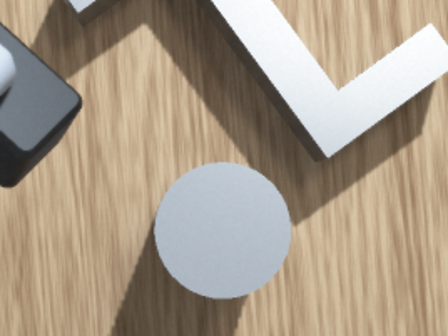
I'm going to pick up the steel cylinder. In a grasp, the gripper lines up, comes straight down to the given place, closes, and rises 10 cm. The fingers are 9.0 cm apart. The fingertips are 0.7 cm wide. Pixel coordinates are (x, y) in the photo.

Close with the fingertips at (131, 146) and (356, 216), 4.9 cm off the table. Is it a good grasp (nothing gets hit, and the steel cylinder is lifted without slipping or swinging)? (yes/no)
no
